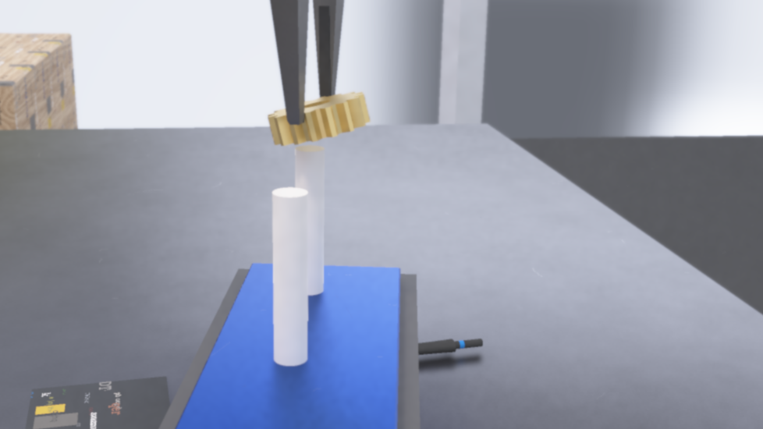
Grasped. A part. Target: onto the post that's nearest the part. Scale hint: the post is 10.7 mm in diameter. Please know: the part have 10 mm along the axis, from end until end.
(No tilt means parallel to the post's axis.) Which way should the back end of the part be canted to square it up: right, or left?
It should be canted right.
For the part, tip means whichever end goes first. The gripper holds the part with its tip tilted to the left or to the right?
The tip is tilted to the right.
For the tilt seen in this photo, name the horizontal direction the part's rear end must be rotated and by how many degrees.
Right, 14°
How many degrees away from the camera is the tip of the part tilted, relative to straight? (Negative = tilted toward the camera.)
-3°
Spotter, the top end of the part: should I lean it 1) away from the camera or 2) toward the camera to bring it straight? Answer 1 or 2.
2
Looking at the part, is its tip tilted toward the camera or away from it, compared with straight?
toward
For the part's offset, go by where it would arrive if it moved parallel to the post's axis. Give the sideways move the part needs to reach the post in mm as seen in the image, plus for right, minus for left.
-4.5 mm
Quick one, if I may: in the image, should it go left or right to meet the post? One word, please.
left
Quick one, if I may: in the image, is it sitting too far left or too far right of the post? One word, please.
right
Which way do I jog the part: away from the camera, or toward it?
away
